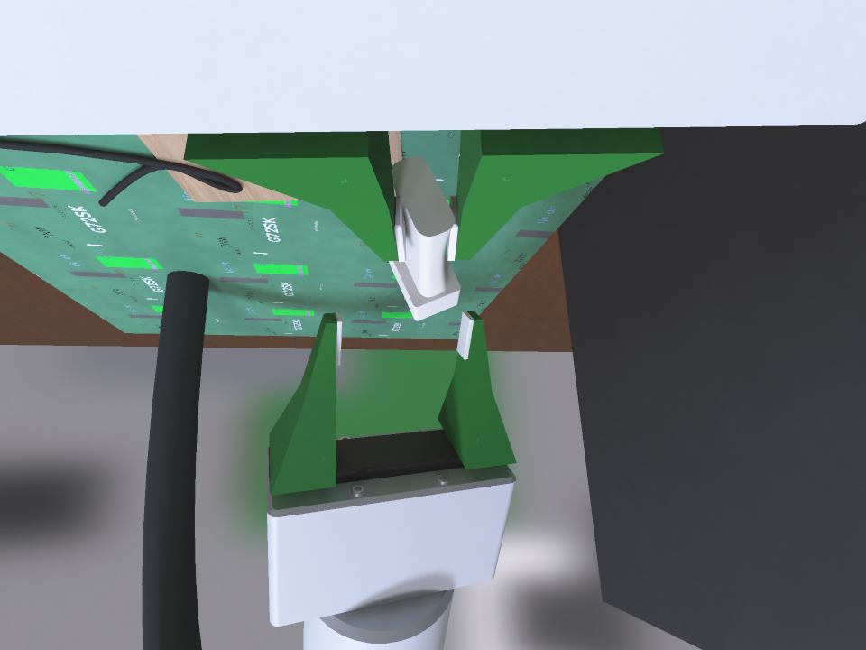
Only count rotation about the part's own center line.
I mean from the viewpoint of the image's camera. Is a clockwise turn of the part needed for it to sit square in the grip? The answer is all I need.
Yes
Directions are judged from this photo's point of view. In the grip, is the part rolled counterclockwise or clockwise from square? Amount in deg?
22.7 deg counterclockwise
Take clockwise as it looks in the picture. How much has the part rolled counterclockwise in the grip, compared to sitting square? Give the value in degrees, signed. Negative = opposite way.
22.7
